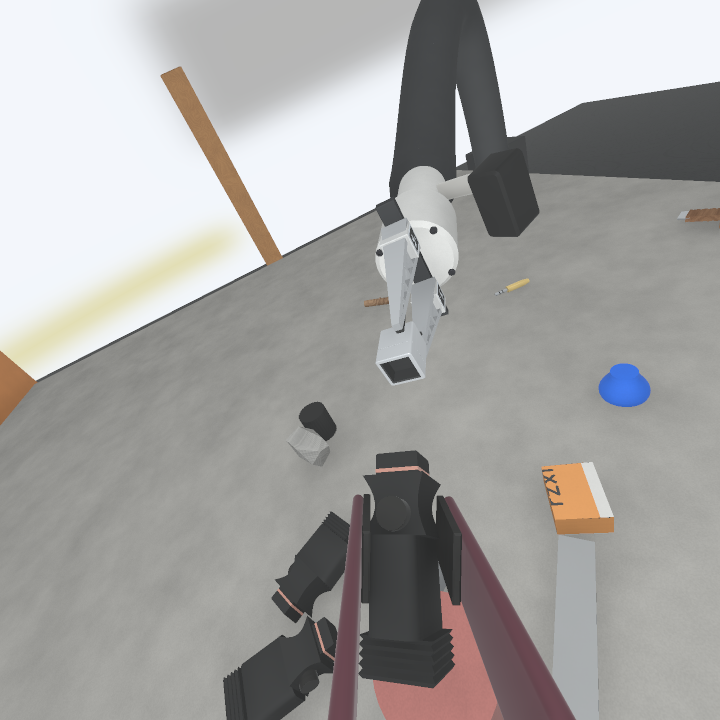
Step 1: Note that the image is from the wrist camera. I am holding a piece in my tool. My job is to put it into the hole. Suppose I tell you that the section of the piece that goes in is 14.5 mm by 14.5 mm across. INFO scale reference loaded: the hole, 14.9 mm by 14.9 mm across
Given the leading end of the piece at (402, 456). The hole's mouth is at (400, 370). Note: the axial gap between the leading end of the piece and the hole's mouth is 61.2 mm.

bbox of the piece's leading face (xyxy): [377, 450, 427, 462]
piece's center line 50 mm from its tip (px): (408, 632)
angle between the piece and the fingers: 60 deg
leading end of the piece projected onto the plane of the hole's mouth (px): (412, 338)
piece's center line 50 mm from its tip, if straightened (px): (388, 630)

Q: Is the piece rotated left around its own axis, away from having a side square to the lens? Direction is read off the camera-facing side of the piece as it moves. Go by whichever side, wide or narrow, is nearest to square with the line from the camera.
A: yes

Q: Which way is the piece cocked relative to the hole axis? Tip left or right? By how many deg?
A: left, 7 deg

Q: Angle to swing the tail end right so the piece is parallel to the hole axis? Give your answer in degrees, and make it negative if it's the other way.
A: -7

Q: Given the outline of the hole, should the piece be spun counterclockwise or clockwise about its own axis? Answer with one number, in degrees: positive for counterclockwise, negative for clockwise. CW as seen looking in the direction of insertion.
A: 6

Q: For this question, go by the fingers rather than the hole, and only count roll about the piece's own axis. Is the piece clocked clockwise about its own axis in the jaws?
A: no

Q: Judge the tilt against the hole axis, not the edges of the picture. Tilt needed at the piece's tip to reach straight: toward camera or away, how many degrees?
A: Away, 15°

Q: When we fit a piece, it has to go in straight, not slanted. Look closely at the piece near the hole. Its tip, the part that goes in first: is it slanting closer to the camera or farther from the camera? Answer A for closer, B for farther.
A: A

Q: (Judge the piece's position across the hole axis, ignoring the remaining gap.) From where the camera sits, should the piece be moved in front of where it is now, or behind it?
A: behind
